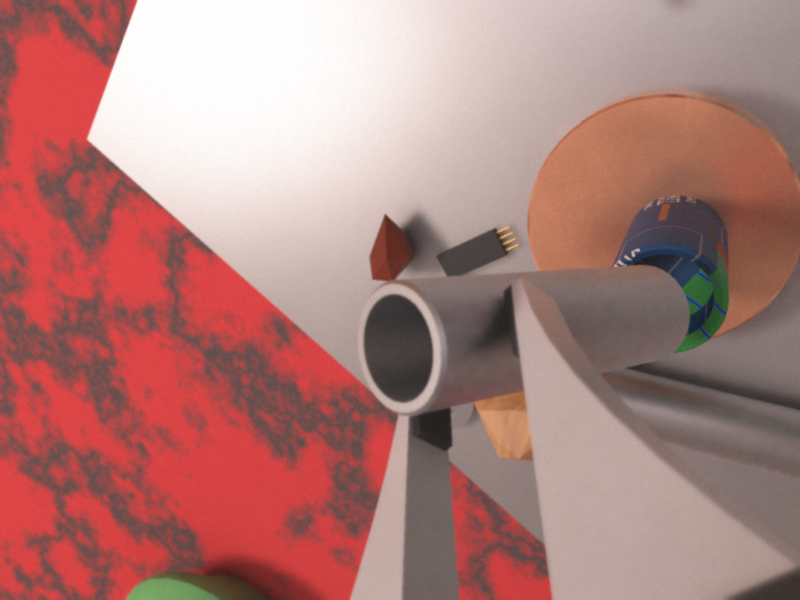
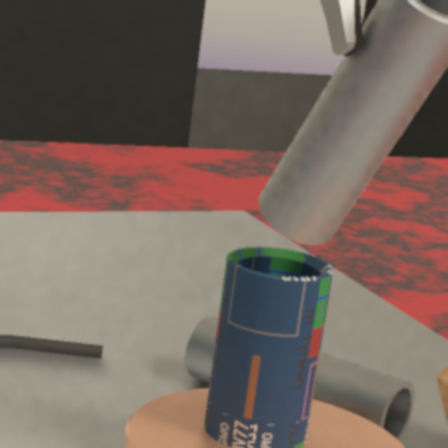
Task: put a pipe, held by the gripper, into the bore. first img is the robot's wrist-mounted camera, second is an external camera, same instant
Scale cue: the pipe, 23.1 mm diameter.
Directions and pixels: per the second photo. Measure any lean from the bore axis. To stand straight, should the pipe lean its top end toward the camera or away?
away
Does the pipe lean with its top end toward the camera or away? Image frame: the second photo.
toward
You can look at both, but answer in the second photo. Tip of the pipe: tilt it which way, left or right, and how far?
19° to the right
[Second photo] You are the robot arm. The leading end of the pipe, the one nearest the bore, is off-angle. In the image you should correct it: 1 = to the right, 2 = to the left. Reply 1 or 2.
1
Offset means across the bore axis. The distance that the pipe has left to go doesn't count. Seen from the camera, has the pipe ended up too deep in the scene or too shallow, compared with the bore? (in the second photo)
Too shallow
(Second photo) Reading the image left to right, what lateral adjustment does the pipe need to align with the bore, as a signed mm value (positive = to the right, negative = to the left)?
-3 mm
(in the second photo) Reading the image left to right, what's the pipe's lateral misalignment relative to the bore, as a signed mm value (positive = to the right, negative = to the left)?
+3 mm
